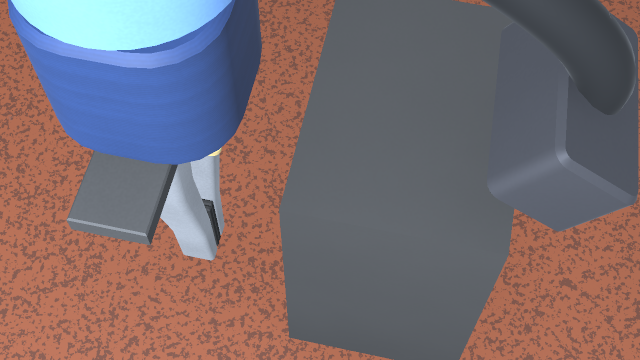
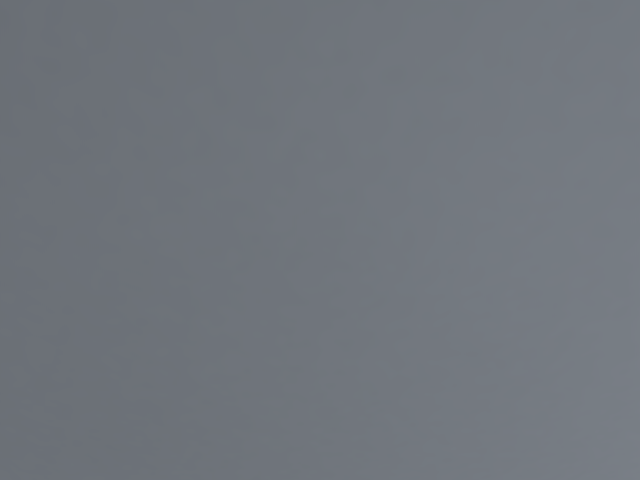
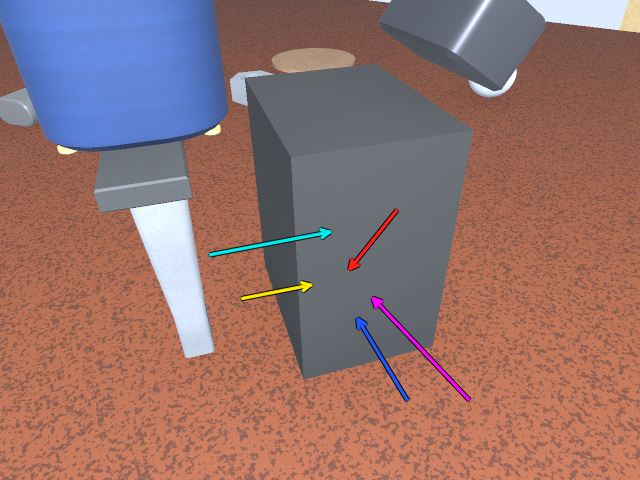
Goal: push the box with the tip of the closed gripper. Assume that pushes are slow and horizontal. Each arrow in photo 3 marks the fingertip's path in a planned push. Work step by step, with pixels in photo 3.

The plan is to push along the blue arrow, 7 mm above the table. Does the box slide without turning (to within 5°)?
Center of mass: (341, 215)
Path: (406, 399) to (358, 319)
The line of the push goes through the center of mass.
That leaves almost no lever to turn it.
Answer: Yes
